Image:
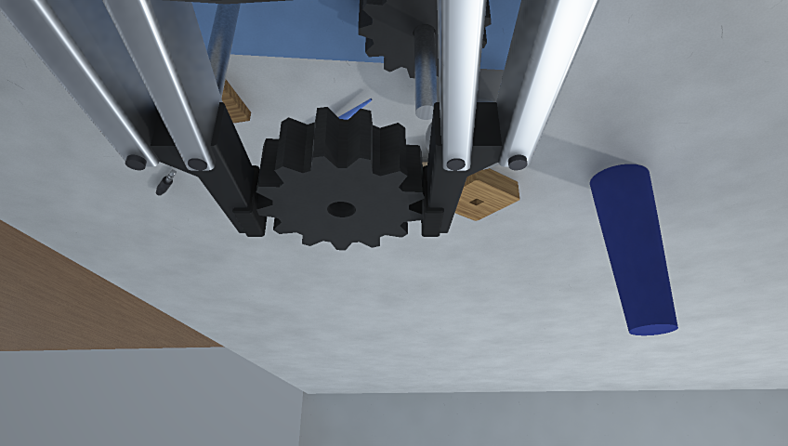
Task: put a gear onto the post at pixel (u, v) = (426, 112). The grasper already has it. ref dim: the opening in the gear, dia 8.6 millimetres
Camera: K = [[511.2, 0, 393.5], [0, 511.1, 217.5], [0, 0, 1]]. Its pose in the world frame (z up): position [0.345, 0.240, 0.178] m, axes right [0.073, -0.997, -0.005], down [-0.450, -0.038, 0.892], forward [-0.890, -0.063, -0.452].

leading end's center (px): [343, 163]
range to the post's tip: 18.3 cm
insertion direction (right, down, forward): [0.01, -0.89, 0.45]
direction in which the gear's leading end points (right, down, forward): [-0.02, -0.84, 0.54]
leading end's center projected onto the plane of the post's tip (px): [347, 103]

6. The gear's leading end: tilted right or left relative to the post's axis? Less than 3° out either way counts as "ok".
ok

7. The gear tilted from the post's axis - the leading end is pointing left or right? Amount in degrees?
left, 1.4°

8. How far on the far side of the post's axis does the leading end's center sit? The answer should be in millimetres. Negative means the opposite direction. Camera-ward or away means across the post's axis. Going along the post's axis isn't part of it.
-4.4

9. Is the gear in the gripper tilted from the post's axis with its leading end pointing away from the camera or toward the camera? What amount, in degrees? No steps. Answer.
away, 5.6°

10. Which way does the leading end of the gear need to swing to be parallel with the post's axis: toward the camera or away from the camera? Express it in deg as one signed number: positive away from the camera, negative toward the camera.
-5.6

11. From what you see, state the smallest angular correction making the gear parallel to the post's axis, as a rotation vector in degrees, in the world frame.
[-1, -6, 0]

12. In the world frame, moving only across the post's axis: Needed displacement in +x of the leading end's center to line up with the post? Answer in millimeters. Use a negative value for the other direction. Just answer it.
-3.0

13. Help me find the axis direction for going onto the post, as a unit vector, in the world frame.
[0.00, 0.00, -1.00]

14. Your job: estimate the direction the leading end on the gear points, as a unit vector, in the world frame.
[-0.10, 0.02, -0.99]
